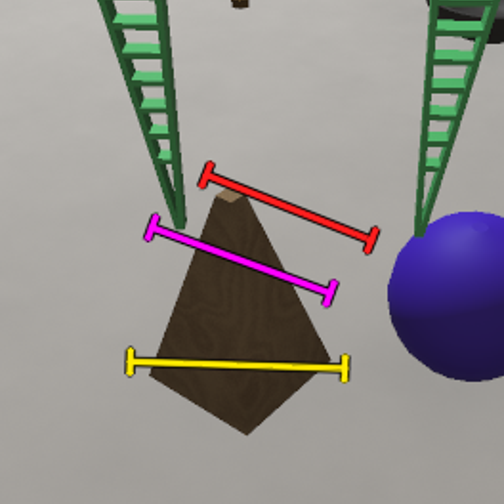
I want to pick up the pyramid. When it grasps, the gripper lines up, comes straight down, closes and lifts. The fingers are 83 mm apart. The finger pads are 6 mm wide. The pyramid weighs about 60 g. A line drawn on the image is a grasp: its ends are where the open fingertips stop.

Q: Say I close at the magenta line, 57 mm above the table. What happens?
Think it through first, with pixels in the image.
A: Open fingertips: (151, 227) and (330, 293)
Way in: clear.
The fingers overlap it by 30 mm from their tips.
Width at the pads: 24 mm
Once gripped, the pads press on it about 15° from head-on.
Weight: about 60 g
Center of mass: (238, 322), 1 mm horizontally from the middle of where it's gripped
The pads can hold that.
Answer: It's held firmly, and lifts cleanly.
